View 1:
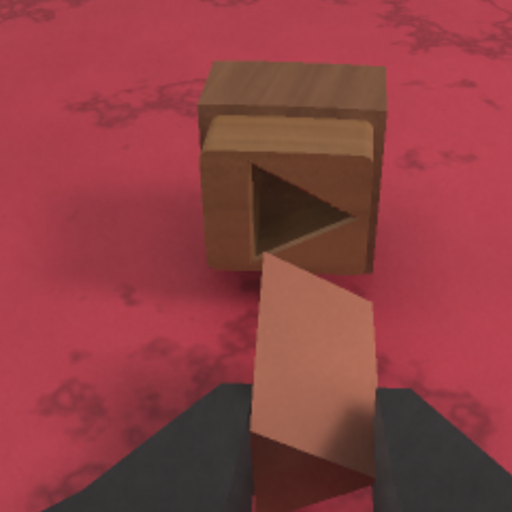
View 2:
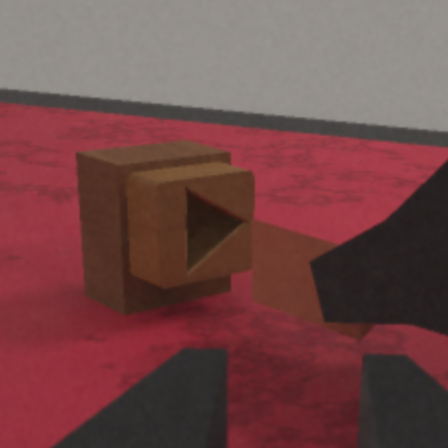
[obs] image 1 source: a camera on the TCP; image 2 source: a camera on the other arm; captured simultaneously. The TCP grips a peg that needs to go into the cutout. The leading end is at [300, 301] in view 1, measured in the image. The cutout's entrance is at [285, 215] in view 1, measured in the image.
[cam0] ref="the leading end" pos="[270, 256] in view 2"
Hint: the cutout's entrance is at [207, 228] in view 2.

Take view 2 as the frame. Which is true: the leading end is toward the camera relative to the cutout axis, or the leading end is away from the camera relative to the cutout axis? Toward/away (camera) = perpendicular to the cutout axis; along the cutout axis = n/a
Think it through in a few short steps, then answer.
View 2: leading end at [270, 256], cutout at [207, 228]
View 1: leading end at [300, 301], cutout at [285, 215]
Let g be the gap along the axis, d the offset away from view 2's camera, and s the offset downward in view 2
s ≈ 1.3 mm
In view 2 it looks 18.1 mm out along the axis: 0.62 g + 0.78 d = 18.1
In view 1 it looks 4.8 mm across the axis (right is positive): 0.95 d - 0.31 s = 4.8
Solving: g = 22.3 mm, d = 5.5 mm
=> Away
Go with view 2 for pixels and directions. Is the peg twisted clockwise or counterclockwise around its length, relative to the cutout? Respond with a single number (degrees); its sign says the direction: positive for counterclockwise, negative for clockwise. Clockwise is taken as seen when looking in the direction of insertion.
0
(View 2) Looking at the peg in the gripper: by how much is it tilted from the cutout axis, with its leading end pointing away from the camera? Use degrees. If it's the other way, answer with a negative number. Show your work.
If it were straight, the peg would be seen about 42° from end-on
It's seen about 44° from end-on
Its tail end leans 44 - 42 = 2° away from the camera, so its leading end points toward the camera
=> -2
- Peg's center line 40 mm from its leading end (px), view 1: [297, 476]
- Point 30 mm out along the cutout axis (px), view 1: [272, 314]
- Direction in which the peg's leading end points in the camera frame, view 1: [-0.03, -0.77, 0.64]
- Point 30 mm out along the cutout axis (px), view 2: [276, 253]
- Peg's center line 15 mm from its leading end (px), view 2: [308, 268]
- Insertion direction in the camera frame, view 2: [-0.69, -0.33, 0.65]
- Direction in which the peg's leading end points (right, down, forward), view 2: [-0.72, -0.32, 0.62]
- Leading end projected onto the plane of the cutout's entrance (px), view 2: [220, 238]
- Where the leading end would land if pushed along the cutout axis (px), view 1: [307, 229]
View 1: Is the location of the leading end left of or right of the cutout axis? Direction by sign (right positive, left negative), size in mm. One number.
4.7
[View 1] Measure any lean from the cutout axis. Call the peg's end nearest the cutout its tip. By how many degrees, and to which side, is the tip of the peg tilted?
2° to the left
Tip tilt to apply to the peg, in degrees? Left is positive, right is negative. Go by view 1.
-2°
